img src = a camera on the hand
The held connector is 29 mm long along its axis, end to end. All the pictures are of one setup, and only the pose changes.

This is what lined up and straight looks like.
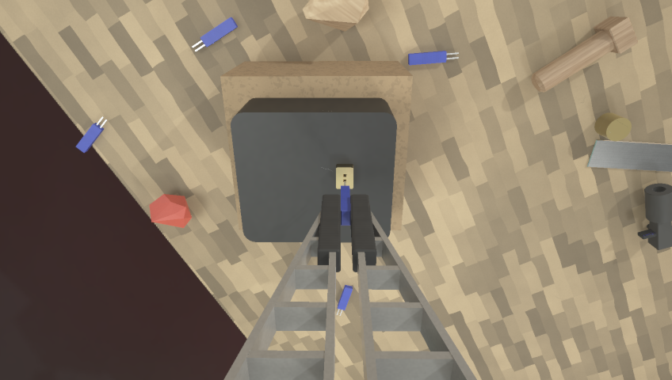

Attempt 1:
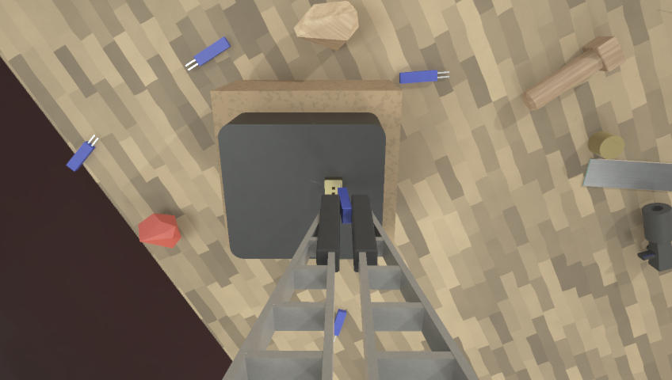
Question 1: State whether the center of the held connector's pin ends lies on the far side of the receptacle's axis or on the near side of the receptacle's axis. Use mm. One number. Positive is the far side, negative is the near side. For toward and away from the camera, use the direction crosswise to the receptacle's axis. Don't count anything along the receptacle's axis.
-2.0

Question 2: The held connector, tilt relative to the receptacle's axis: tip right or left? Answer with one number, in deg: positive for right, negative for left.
-4

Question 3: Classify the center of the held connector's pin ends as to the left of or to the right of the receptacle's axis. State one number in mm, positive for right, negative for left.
3.0

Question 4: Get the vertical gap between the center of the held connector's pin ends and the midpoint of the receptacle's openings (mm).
1.5

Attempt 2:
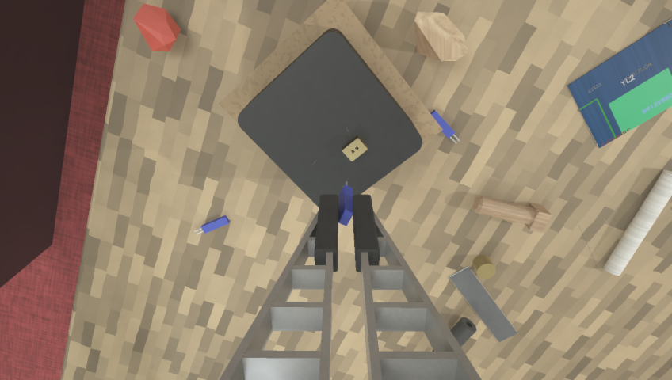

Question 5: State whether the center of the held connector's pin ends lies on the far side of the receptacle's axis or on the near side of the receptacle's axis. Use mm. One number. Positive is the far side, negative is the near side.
4.8

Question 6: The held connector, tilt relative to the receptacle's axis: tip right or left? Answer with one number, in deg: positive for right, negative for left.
0

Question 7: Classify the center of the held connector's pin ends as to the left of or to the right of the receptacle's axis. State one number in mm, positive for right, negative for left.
-5.3

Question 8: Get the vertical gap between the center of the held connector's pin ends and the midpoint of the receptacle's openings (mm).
29.1

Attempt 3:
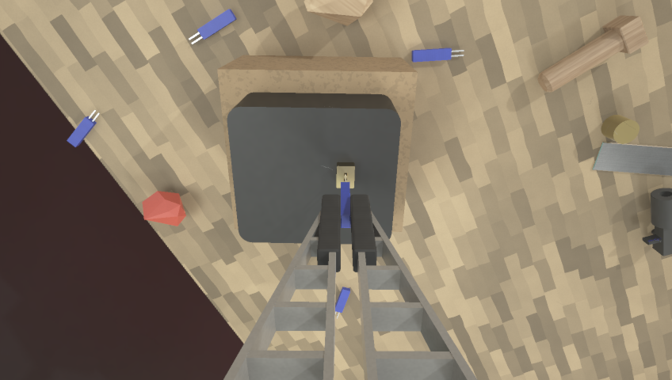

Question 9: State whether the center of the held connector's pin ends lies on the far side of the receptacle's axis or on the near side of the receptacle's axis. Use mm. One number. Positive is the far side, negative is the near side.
0.1

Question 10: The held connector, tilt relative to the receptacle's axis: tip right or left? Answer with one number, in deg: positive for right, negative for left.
1

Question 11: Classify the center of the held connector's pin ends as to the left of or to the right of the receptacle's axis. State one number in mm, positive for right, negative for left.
0.0

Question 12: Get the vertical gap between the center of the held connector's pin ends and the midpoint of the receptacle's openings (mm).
0.4

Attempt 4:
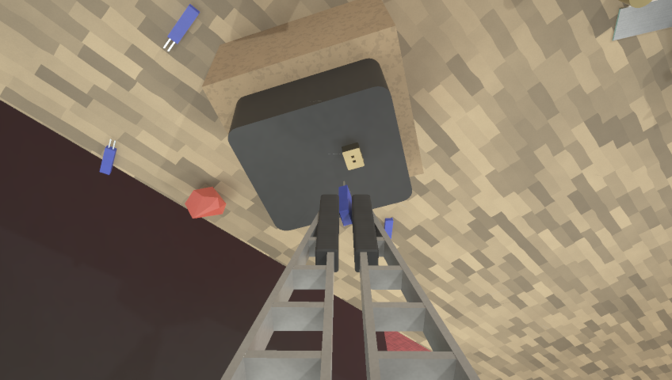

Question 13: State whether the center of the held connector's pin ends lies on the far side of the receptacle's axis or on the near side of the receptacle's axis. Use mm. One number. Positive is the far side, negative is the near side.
4.4

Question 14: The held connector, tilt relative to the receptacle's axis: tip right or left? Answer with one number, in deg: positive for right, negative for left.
2

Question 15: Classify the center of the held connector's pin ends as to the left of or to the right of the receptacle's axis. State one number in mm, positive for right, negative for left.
-5.2

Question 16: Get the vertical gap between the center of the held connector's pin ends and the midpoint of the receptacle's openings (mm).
10.9
